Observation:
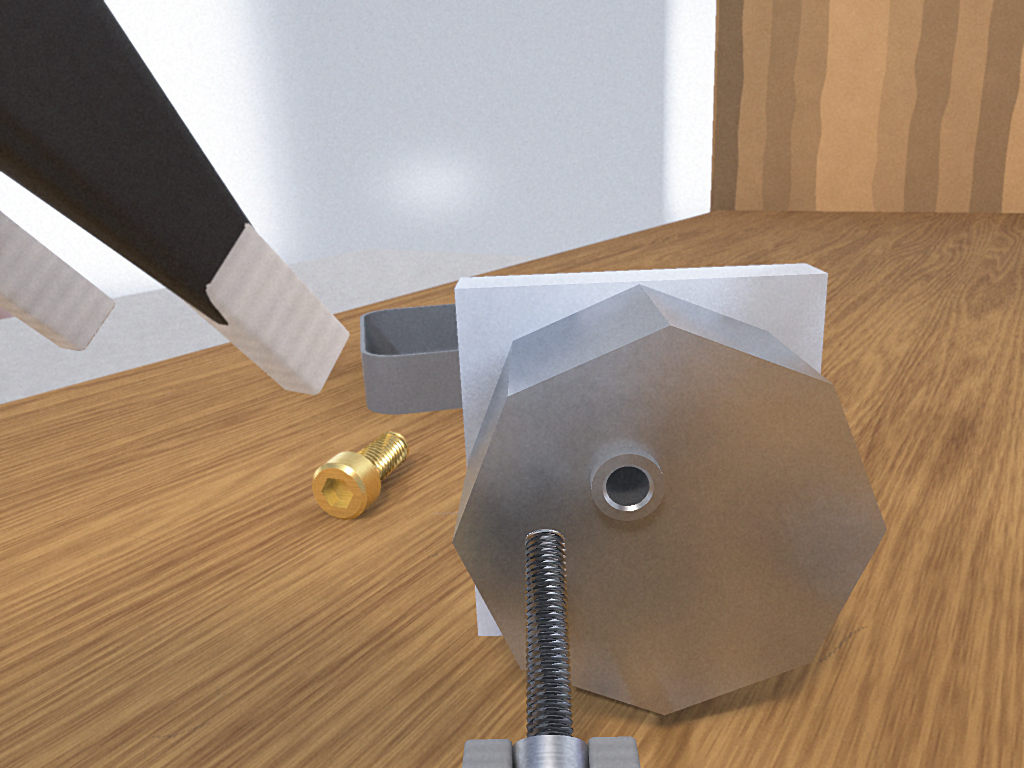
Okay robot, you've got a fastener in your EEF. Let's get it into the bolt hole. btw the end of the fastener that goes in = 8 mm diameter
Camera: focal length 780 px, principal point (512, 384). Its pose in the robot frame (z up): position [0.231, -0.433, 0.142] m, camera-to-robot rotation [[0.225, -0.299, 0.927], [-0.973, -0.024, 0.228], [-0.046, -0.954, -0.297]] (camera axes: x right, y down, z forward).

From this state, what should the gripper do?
Tilt the fastener's back end 4° right and 30° towards the camera, pivoting on its tip. Shift the fastener 18.2 mm right and 2.4 mm towards the camera. Then guide it straight in.
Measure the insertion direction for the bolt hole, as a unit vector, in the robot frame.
[0.98, 0.20, 0.00]
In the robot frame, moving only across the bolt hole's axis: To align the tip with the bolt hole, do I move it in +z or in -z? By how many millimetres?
4.5 mm +z
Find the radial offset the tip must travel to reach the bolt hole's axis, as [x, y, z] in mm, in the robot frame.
[3.6, -17.5, 4.5]
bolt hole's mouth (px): (628, 487)
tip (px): (544, 538)
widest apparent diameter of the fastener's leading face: 39 px
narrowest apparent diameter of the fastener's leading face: 20 px
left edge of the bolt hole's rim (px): (606, 490)
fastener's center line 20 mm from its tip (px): (547, 635)
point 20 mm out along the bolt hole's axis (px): (640, 533)
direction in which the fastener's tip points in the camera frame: [0.01, -0.74, 0.67]
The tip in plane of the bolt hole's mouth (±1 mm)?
no
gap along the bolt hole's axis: 12.6 mm
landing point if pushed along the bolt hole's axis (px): (544, 510)
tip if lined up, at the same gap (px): (635, 515)
